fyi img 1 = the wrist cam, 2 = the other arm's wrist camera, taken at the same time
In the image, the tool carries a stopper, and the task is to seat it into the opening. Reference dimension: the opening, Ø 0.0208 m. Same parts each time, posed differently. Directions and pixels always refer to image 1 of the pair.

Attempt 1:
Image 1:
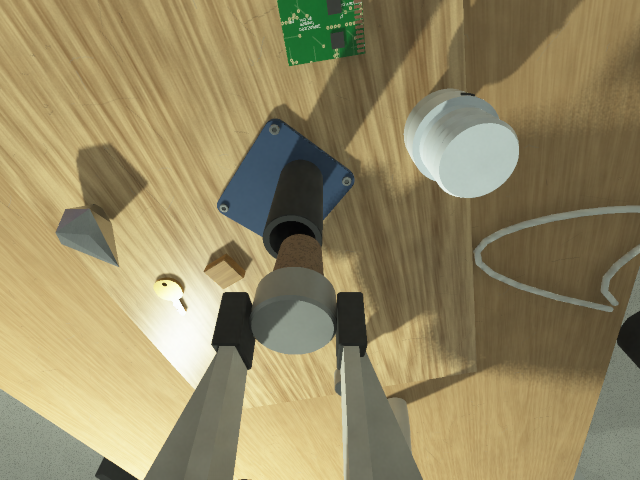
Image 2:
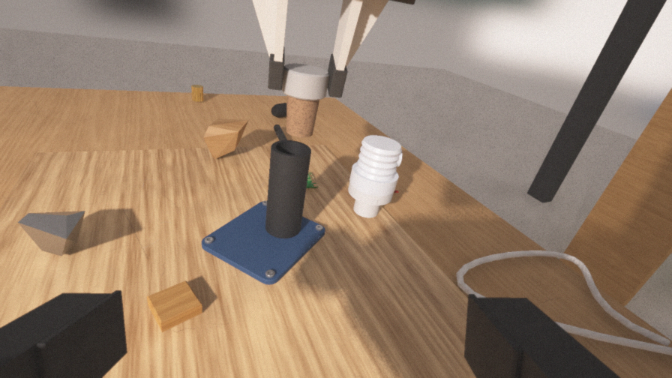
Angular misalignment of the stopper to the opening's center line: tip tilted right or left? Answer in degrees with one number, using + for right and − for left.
0

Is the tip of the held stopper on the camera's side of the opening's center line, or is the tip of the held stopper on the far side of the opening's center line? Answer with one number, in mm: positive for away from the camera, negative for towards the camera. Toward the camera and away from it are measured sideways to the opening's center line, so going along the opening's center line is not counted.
-2.6

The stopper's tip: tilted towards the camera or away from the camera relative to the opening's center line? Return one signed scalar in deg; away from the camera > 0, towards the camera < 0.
-1

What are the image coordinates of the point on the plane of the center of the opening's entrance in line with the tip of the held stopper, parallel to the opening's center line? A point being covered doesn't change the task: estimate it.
(302, 237)

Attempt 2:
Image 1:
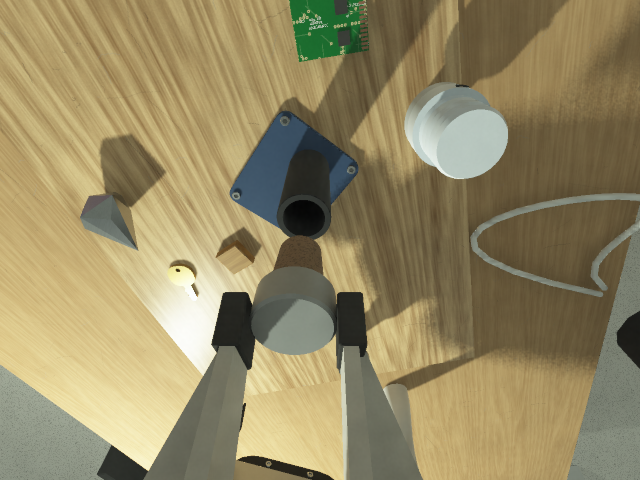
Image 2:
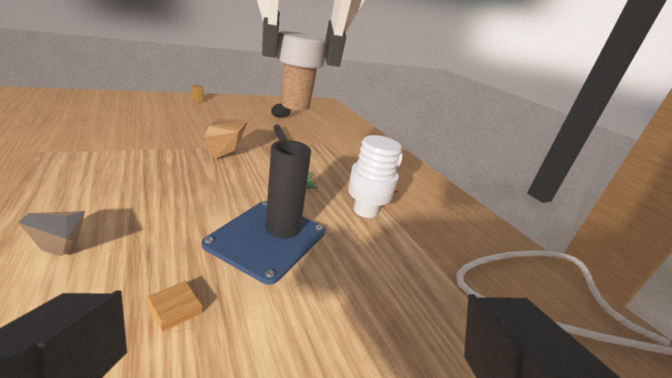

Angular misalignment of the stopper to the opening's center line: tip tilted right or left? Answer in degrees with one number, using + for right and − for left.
0

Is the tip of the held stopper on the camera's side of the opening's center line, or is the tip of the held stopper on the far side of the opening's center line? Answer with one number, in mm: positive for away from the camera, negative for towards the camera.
0.0

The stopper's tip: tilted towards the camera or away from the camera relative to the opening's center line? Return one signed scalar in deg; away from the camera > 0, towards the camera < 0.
0

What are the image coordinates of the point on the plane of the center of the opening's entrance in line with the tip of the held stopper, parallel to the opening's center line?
(303, 218)

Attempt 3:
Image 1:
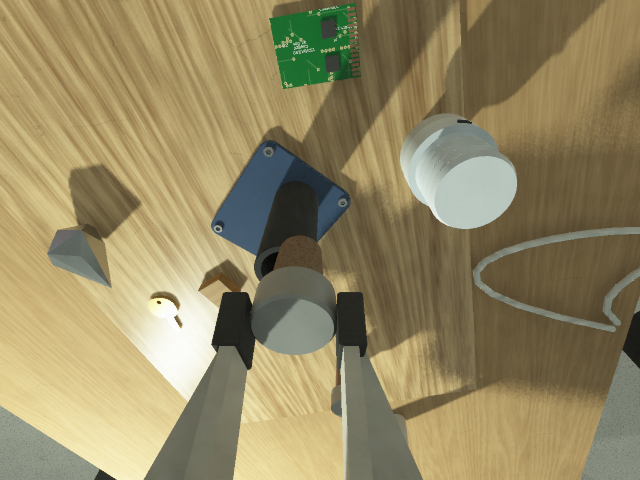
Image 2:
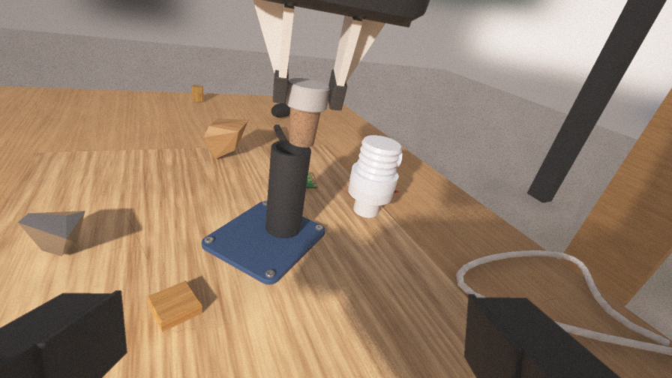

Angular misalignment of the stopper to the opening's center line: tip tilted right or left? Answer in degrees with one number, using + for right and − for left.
0

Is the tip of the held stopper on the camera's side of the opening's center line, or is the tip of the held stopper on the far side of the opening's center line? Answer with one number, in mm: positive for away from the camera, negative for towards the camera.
-11.0

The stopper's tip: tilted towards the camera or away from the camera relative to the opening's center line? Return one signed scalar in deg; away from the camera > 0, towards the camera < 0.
0

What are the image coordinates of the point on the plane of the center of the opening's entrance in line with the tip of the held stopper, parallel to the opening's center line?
(300, 252)

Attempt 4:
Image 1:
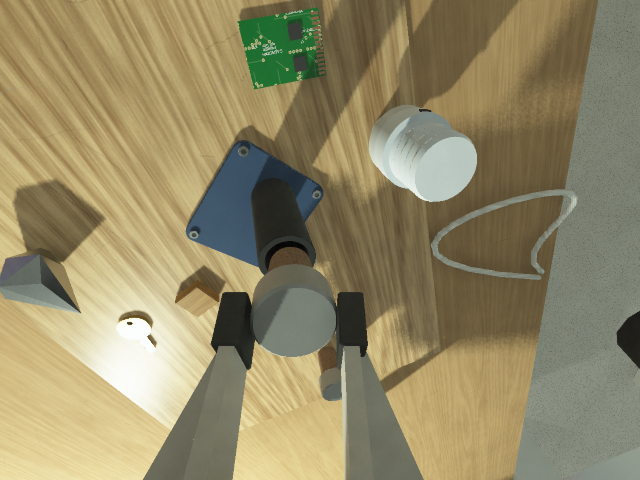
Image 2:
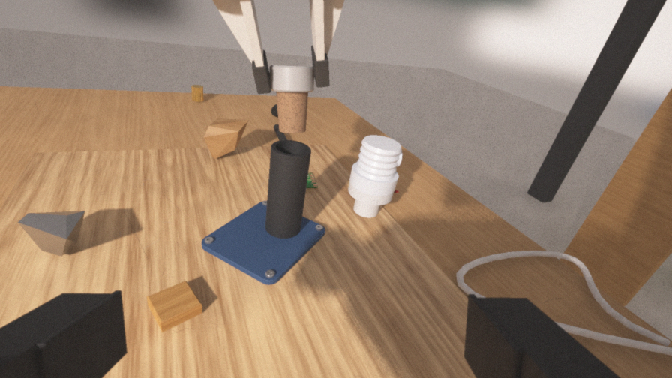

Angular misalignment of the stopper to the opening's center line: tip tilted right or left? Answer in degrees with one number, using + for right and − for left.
4

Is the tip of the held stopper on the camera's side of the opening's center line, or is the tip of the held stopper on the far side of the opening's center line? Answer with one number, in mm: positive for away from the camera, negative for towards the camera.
-4.5

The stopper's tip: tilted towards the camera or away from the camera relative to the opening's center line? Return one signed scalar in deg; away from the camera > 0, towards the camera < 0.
12

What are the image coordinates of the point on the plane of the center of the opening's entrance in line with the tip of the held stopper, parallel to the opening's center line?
(286, 252)

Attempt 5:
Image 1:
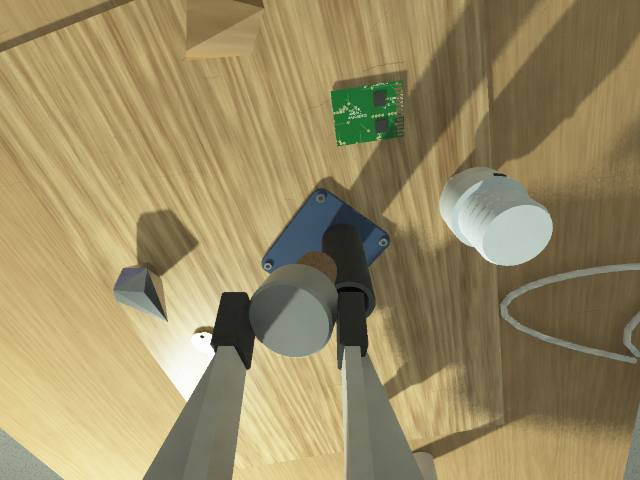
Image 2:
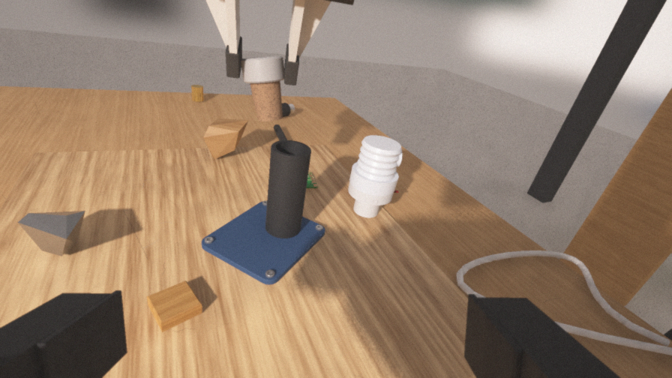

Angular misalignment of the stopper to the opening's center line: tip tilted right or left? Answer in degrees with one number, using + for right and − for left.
11

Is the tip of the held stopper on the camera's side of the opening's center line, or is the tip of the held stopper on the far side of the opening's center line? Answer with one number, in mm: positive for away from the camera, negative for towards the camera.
-26.3

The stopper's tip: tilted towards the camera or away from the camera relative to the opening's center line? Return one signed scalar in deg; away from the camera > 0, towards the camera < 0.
9

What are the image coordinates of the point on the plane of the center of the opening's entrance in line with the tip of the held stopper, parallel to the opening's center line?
(317, 258)

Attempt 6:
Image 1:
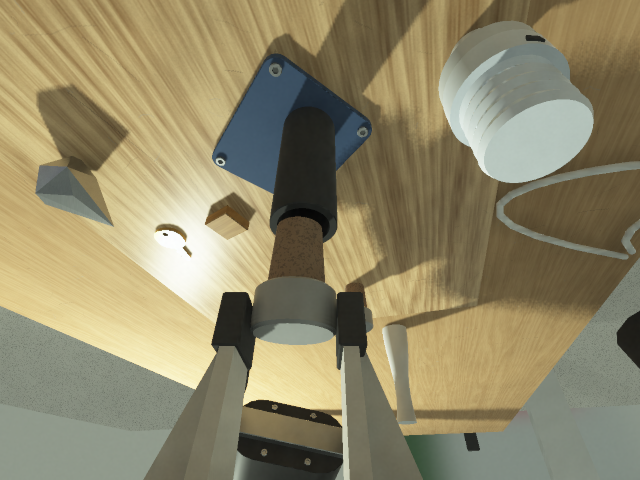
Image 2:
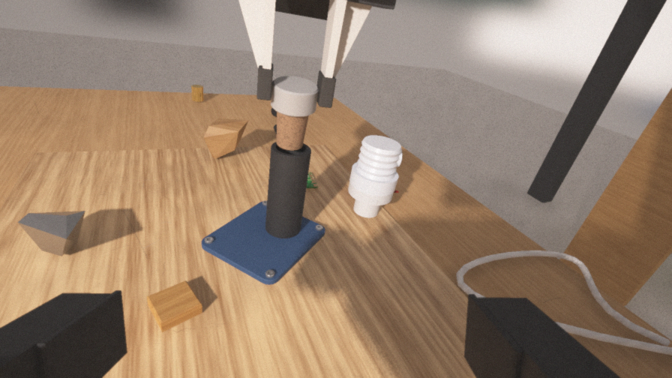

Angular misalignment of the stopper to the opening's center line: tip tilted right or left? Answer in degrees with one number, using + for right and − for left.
0

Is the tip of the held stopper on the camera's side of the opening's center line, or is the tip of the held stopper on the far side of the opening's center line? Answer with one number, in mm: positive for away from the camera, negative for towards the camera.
-1.1

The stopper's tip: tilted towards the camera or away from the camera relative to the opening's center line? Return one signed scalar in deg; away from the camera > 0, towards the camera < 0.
-7

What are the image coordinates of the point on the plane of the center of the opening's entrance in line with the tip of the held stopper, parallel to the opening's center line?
(299, 224)
